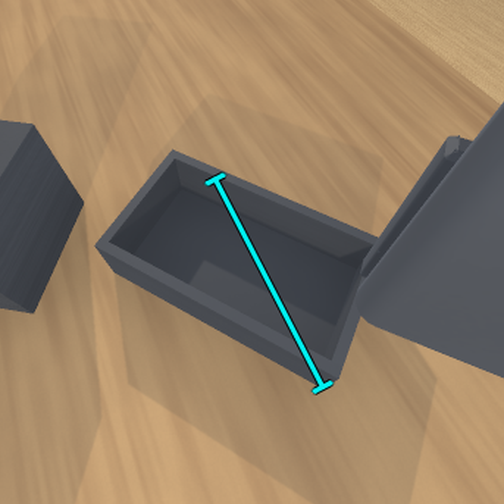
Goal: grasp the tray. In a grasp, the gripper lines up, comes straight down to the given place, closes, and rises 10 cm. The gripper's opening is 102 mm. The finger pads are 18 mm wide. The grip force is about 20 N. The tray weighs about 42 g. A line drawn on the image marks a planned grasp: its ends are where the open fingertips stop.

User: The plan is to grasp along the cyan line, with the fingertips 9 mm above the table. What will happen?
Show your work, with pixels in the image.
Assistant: Open fingertips: [215, 179] and [322, 387]
Way in: a finger hits the tray at [194, 159].
Answer: A finger hits the tray on the way in.
